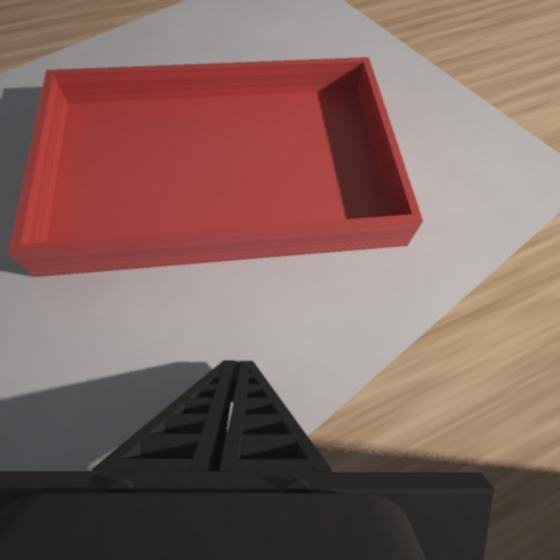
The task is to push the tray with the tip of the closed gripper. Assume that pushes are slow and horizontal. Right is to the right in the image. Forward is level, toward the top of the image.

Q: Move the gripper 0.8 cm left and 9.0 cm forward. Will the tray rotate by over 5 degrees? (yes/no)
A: no

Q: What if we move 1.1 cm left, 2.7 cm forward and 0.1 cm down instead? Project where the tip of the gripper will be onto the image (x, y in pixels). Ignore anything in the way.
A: (216, 306)

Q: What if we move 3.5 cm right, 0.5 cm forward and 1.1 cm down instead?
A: (323, 365)

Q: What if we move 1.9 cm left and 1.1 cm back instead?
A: (185, 400)
